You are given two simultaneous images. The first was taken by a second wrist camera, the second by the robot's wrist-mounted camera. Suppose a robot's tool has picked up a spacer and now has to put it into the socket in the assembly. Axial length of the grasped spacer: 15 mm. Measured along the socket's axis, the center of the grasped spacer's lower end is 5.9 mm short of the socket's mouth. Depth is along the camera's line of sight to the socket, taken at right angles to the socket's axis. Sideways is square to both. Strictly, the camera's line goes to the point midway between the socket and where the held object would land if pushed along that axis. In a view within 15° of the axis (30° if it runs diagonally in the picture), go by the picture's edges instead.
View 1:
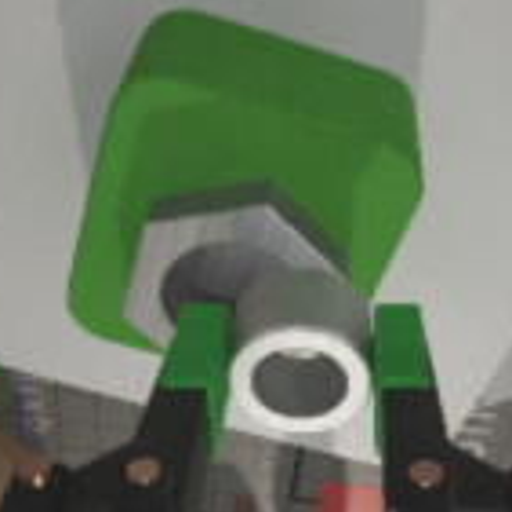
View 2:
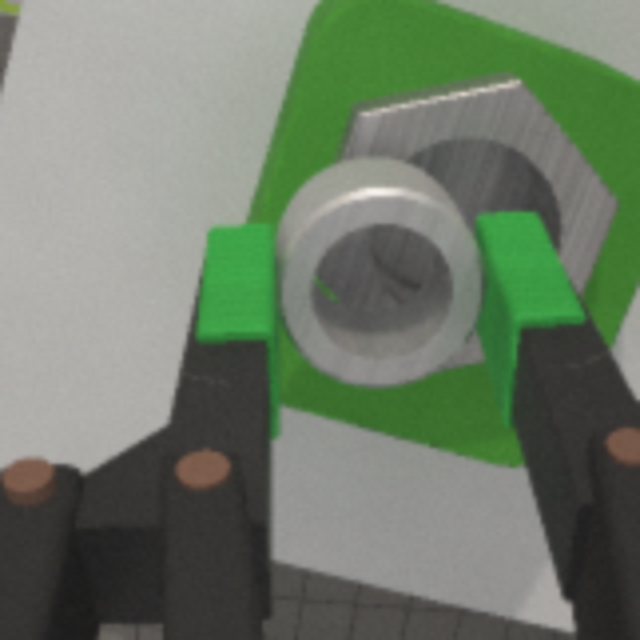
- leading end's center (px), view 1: [303, 323]
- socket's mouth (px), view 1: [231, 300]
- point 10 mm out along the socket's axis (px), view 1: [226, 337]
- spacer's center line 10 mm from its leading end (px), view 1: [300, 361]
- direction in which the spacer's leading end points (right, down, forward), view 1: [0.00, -0.65, 0.76]
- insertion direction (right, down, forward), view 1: [0.00, -0.65, 0.76]
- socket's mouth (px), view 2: [466, 235]
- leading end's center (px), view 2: [371, 251]
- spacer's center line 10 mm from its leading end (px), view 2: [378, 277]
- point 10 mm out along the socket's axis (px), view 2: [479, 258]
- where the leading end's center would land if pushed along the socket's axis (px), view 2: [367, 237]
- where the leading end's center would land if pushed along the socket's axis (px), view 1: [304, 302]
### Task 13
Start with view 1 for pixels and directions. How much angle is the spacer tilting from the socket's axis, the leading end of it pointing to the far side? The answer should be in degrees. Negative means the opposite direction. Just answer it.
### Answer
0
